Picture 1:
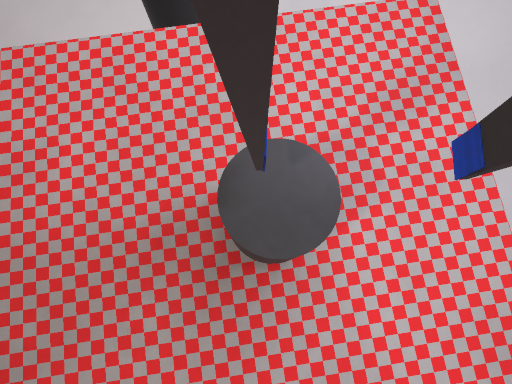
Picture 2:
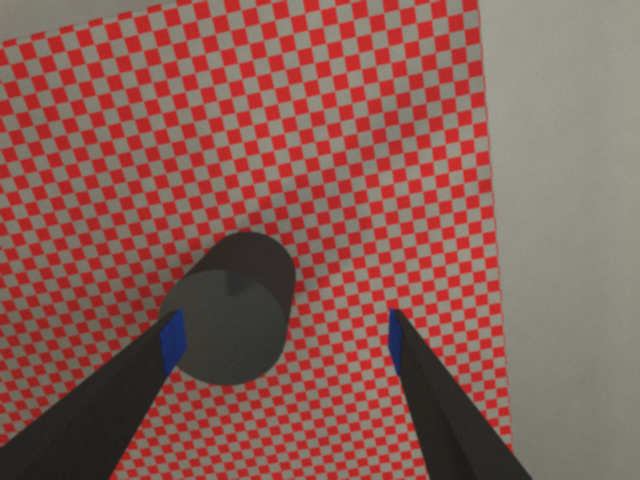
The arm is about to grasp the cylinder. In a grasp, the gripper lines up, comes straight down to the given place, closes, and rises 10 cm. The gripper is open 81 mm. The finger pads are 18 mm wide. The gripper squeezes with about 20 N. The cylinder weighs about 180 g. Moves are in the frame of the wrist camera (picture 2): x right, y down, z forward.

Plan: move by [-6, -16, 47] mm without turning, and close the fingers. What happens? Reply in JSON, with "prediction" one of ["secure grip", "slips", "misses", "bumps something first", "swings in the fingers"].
{"prediction": "bumps something first"}

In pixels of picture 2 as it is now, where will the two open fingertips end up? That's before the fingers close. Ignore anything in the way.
[205, 277] and [359, 276]

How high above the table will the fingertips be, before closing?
44 mm

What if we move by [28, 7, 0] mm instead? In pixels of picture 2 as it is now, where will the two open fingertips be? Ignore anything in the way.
[254, 345] and [457, 344]

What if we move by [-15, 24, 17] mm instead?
[165, 372] and [347, 371]

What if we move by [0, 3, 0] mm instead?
[184, 336] and [388, 335]

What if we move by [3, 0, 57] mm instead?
[228, 303] and [375, 302]
